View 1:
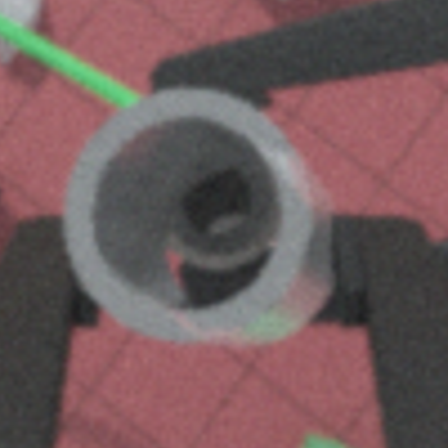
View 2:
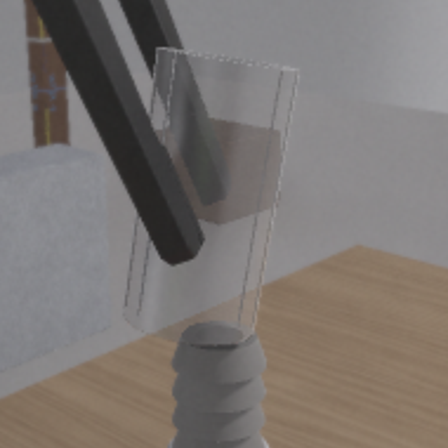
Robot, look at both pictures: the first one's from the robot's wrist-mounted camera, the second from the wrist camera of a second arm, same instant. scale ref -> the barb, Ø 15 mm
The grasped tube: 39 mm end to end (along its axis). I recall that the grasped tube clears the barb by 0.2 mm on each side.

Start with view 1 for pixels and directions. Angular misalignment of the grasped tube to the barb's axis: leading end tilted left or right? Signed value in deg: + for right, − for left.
+6
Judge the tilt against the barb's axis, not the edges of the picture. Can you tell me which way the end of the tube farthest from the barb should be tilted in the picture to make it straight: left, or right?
Right
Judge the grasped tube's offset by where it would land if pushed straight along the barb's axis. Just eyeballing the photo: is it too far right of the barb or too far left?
It's too far right.
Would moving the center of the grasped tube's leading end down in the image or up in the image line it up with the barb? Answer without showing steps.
Up
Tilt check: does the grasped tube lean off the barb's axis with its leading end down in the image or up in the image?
Down
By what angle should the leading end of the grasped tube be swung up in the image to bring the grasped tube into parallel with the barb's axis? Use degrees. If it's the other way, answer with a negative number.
+8
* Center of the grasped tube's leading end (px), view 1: [242, 244]
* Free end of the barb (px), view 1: [216, 198]
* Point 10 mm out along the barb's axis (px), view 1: [213, 203]
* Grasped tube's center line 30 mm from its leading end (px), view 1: [201, 221]
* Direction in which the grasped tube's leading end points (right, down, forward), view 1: [0.14, 0.27, 0.95]
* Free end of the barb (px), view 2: [219, 335]
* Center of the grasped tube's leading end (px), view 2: [188, 322]
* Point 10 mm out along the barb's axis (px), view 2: [219, 273]
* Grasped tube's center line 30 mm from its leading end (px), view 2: [218, 123]
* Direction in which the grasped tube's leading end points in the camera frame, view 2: [-0.15, 0.95, 0.29]
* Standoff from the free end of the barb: 3 mm
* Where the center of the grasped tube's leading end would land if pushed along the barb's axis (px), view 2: [188, 340]
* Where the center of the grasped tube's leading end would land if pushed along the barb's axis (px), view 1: [242, 242]
